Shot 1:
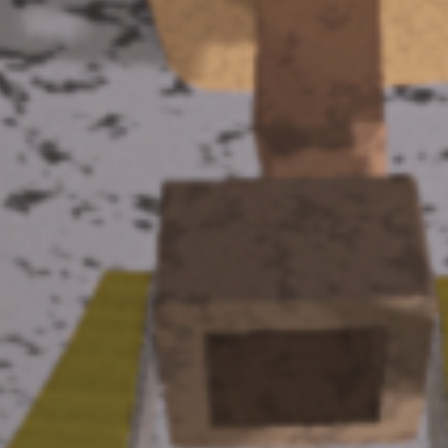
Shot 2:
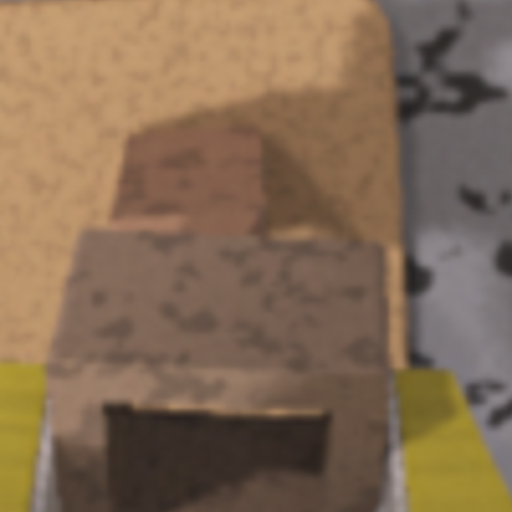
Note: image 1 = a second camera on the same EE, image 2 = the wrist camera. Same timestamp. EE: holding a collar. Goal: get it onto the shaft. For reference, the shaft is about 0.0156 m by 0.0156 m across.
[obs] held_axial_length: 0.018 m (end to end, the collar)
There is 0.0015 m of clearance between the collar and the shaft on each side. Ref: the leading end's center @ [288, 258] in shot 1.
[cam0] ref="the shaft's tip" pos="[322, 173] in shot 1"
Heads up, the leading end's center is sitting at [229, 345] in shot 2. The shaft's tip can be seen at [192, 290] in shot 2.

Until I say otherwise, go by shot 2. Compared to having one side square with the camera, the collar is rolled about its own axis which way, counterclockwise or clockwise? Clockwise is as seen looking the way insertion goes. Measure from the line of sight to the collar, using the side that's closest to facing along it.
Counterclockwise
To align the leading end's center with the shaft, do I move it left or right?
Left
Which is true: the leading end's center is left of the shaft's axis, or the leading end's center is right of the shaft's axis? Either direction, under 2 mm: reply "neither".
Right
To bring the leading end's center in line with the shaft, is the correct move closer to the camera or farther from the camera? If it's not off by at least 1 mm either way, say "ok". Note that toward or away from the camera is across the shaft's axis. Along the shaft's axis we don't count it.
ok
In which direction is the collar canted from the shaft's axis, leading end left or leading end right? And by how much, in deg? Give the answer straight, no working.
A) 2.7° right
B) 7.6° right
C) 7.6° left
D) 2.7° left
A
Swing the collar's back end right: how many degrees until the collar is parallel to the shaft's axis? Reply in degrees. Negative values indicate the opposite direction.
2.7
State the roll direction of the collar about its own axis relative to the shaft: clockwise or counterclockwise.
Clockwise
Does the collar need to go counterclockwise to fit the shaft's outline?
Yes
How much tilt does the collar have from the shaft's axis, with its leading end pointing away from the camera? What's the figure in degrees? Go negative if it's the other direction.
-13.9
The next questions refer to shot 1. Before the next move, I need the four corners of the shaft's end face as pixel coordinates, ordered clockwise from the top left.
[269, 149], [368, 146], [372, 195], [279, 198]
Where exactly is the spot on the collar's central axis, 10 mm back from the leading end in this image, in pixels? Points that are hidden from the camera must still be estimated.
[292, 325]
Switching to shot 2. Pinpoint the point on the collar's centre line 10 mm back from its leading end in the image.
[222, 418]
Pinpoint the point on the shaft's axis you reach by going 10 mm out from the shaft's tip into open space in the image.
[189, 337]
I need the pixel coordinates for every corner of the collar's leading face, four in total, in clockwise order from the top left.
[76, 224], [386, 238], [367, 446], [90, 433]
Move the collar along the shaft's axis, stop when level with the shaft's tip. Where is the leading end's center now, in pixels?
[229, 290]
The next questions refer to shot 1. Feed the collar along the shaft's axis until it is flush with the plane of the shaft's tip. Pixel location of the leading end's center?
[290, 173]
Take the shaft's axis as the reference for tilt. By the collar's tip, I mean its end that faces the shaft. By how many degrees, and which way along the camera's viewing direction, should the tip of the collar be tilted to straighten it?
13.8° toward the camera
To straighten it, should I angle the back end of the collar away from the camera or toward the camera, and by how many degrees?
Away from the camera, 13.8 degrees
